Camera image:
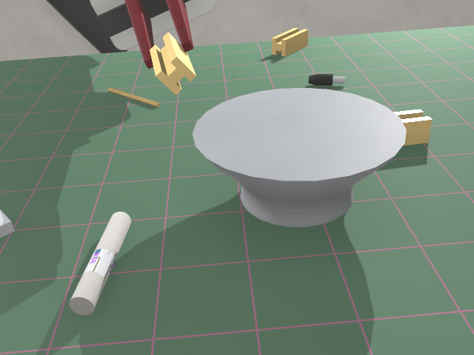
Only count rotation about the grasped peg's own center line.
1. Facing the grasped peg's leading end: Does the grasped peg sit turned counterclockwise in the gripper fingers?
Yes
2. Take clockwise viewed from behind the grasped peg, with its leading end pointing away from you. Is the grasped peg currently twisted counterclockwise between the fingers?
No
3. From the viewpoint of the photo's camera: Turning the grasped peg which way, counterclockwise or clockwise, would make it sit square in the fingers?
Clockwise
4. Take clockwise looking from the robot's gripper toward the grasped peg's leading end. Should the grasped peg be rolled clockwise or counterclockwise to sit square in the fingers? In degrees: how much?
Counterclockwise, 18.8°
